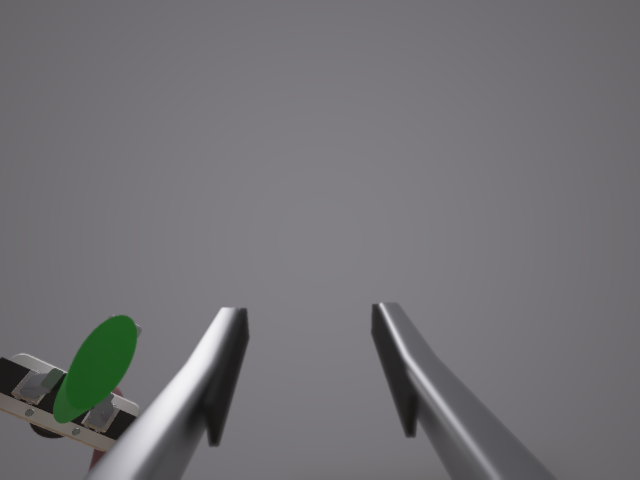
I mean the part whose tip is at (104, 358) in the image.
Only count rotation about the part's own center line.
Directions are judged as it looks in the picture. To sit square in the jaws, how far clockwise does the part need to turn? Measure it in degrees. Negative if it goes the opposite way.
+9
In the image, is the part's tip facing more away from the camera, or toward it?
Toward
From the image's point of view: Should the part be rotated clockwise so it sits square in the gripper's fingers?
Yes
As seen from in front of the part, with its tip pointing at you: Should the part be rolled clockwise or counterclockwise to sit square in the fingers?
Clockwise
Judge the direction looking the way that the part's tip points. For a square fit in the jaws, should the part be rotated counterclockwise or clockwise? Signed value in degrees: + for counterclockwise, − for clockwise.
+9
